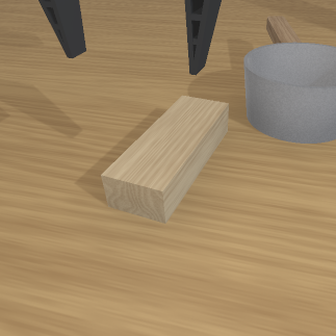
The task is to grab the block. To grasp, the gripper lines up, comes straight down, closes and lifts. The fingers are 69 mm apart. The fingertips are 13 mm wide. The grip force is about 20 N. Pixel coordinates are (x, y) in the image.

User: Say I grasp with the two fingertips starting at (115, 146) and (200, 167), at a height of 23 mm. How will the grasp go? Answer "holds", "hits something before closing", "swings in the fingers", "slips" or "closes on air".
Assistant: holds
